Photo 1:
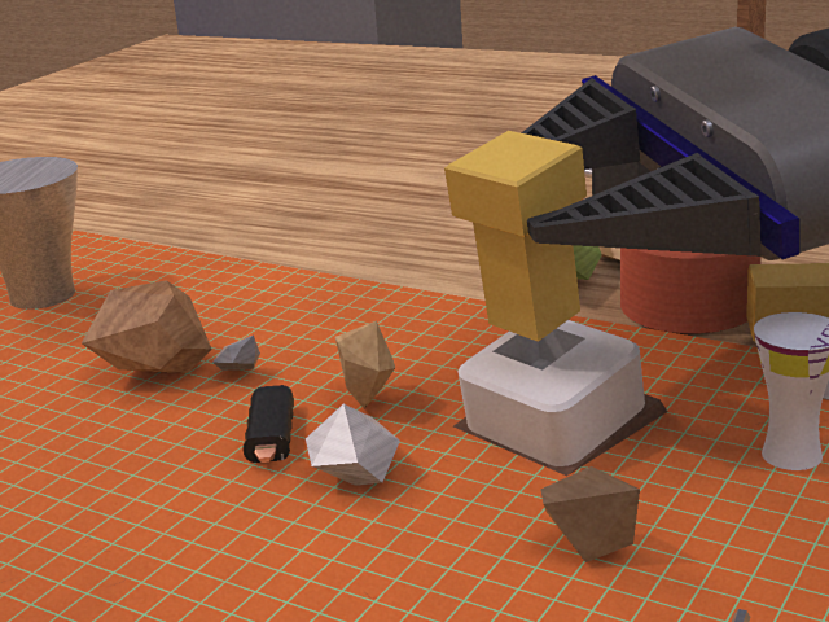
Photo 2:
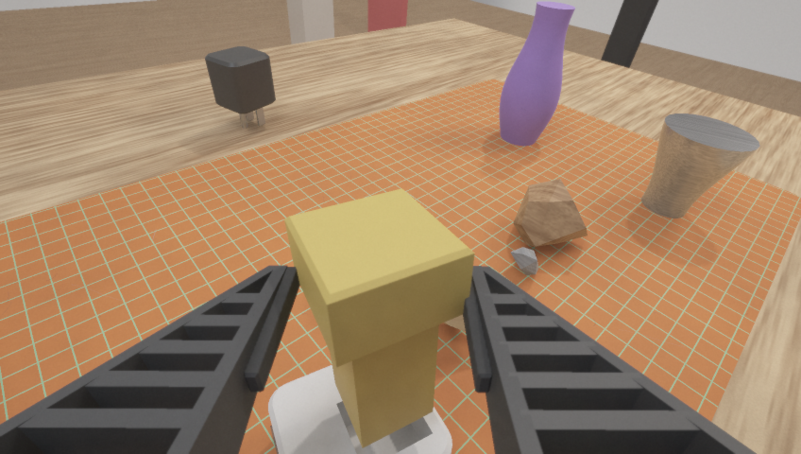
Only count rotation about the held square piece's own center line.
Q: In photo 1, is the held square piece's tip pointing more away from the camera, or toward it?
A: away
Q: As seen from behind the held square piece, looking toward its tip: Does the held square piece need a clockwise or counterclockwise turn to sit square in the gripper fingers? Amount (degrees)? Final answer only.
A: 28 degrees clockwise
